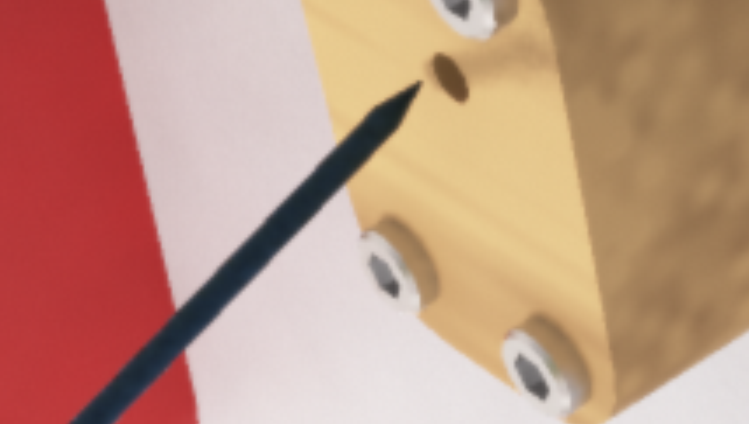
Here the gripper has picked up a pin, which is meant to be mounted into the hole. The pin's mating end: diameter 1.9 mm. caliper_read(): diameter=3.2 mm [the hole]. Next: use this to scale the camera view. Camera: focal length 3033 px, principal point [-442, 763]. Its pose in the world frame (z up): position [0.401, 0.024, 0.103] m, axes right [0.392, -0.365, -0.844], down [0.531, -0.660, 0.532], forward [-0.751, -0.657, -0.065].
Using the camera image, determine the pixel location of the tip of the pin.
[421, 81]

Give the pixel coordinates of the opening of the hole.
[450, 77]

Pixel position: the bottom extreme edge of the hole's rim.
[465, 102]

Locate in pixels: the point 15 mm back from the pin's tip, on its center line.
[235, 274]

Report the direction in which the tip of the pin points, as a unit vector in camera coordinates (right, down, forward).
[0.69, -0.72, -0.03]

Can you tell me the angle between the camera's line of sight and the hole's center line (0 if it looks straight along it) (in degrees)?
66

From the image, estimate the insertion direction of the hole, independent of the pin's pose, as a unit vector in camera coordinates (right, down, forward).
[0.84, -0.53, 0.06]

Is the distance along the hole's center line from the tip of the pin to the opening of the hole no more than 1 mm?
yes

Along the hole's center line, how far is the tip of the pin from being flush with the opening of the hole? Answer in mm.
0.4 mm

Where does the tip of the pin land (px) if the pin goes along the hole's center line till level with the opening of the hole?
[427, 78]

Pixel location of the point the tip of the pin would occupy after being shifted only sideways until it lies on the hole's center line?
[444, 81]

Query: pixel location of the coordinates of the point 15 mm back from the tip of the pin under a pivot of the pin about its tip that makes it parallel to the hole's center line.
[200, 220]

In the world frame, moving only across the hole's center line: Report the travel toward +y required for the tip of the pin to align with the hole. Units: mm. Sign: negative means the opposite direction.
1.1

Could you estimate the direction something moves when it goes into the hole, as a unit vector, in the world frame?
[0.00, 0.00, -1.00]

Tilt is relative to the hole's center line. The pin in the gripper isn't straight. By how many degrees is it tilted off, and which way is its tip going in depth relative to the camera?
5°, tip toward the camera

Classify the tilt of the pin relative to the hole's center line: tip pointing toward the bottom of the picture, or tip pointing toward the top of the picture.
up

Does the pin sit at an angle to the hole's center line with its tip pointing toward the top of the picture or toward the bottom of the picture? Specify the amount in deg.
14° up

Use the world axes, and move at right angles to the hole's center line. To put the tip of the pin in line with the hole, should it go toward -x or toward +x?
+x

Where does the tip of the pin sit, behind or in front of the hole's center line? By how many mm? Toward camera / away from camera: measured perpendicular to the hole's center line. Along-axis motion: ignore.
2.6 mm behind

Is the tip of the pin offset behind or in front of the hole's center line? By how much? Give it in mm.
2.6 mm behind

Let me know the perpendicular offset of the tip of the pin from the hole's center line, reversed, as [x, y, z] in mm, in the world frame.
[2.5, 1.1, 0.0]
